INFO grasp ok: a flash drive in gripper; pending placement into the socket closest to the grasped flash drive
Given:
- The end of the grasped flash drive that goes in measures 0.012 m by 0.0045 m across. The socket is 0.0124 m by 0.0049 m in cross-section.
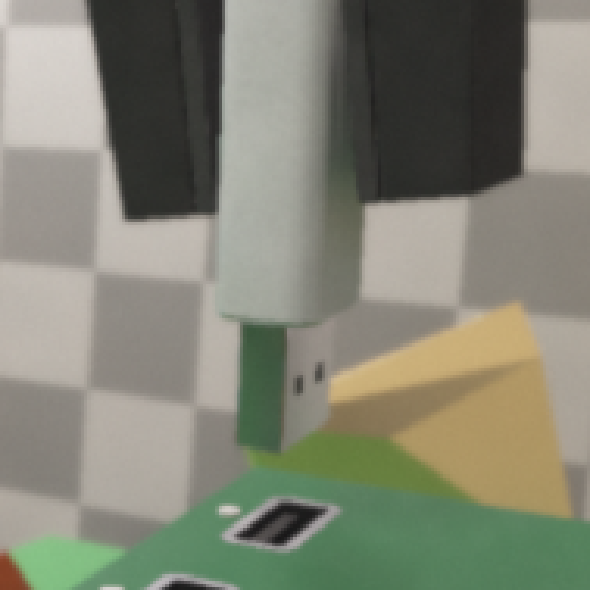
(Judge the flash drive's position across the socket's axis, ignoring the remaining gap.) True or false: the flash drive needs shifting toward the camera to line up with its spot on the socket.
True
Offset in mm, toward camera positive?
-3 mm
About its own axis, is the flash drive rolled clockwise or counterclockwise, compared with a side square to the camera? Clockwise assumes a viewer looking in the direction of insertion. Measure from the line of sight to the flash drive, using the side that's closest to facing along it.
Clockwise
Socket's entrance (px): (282, 523)
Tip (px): (283, 434)
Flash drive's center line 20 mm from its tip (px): (292, 222)
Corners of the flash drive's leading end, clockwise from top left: (234, 447), (284, 414), (329, 421), (281, 455)
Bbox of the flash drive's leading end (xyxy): [234, 414, 329, 455]
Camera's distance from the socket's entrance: 15.1 cm
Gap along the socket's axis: 8 mm
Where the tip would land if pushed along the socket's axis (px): (279, 512)
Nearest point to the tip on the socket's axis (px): (285, 443)
